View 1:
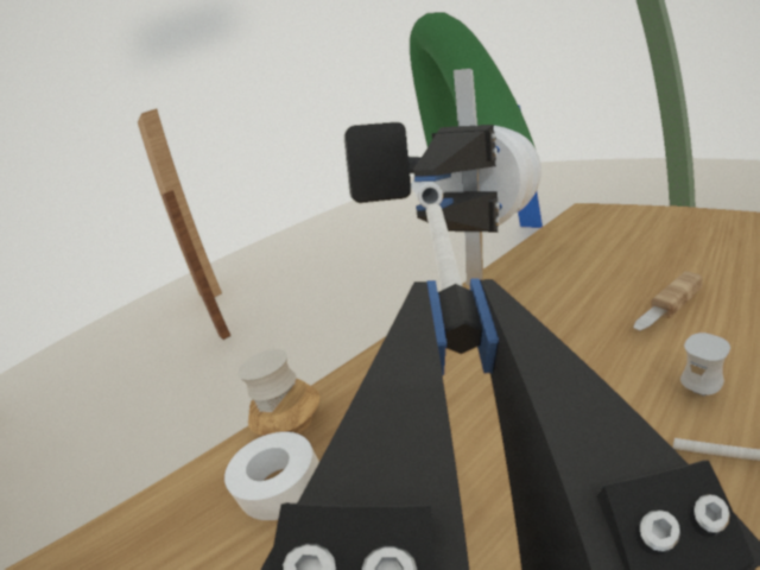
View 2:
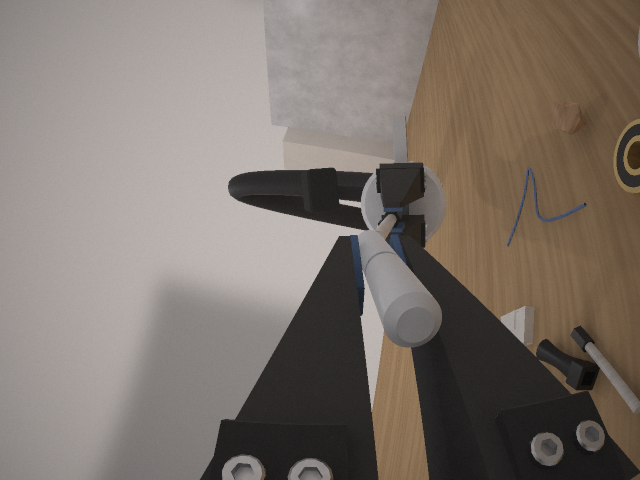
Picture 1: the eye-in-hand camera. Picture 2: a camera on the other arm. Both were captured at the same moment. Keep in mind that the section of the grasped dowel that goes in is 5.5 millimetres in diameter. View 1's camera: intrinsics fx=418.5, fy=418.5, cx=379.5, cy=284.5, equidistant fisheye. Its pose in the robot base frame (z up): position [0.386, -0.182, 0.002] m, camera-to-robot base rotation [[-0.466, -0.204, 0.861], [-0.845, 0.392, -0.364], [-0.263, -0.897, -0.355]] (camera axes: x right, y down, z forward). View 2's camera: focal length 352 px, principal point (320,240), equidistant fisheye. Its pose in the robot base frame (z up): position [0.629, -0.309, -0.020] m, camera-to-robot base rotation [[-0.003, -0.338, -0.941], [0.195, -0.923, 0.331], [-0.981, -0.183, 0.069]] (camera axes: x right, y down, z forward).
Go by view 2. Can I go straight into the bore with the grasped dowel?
No. Tilt the grasped dowel's tail end 15° left, pivoting on its tip. Move the grasped dowel 4.3 mm left. Then slide it straight in.

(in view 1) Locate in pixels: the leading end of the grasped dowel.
(433,210)

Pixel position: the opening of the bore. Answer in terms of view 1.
(430,195)

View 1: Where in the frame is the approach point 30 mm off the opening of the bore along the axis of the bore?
(438,204)

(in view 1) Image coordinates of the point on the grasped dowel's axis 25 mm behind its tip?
(441,242)

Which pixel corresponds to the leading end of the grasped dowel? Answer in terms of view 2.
(377,238)

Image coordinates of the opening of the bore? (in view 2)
(369,244)

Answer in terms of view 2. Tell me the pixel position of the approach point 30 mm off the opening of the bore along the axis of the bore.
(361,230)

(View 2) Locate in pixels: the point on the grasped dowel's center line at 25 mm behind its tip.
(384,228)

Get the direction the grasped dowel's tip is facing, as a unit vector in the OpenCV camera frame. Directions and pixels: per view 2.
[-0.29, 0.18, -0.94]

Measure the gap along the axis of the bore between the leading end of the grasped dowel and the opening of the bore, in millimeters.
11.8

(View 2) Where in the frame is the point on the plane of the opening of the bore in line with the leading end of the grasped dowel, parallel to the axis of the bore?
(382,244)

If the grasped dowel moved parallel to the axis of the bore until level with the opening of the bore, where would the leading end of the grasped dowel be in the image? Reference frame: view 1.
(431,206)

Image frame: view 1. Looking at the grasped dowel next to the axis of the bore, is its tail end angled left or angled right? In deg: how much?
1° right
